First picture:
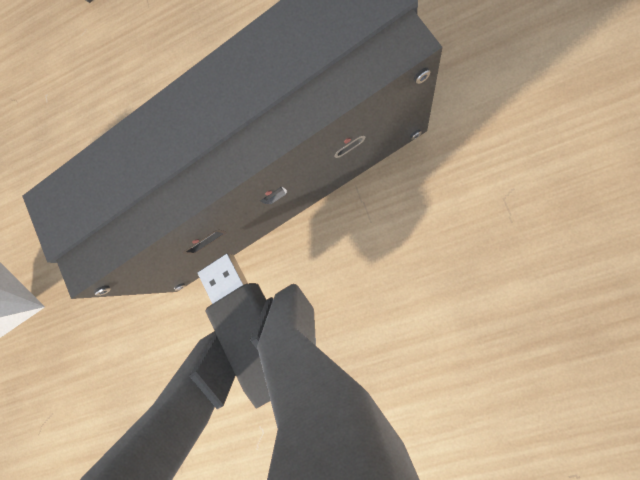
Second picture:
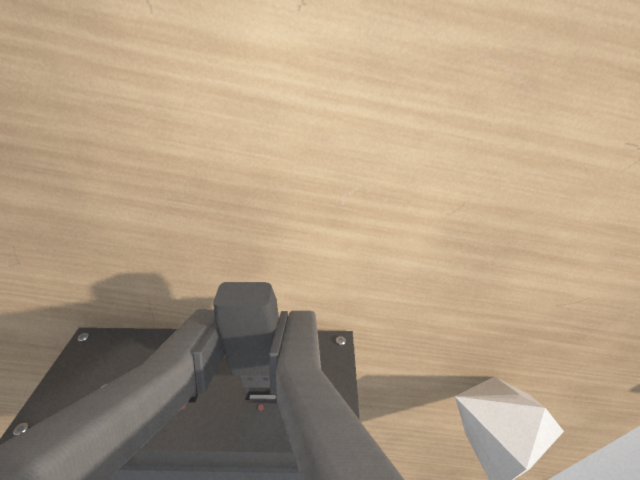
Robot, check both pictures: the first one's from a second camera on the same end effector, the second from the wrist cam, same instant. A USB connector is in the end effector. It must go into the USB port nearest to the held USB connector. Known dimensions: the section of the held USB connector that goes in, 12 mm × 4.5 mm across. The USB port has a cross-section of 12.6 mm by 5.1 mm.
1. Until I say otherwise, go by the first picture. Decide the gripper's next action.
It's lined up and straight, so guide it straight in.
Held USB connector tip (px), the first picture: (215, 263)
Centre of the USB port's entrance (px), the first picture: (205, 242)
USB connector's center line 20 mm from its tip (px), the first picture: (242, 318)
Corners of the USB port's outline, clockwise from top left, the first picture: (185, 251), (216, 231), (224, 233), (194, 252)
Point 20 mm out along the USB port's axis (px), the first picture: (231, 295)
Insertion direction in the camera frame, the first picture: [-0.49, -0.85, 0.21]
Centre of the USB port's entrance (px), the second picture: (263, 393)
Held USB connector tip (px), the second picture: (260, 381)
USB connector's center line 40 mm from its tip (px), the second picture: (245, 305)
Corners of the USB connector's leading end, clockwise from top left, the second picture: (245, 375), (278, 376), (276, 388), (242, 387)
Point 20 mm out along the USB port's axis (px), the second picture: (256, 362)
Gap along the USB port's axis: 8 mm
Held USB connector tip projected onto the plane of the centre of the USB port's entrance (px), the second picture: (263, 393)
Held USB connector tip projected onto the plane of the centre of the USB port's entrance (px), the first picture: (205, 242)
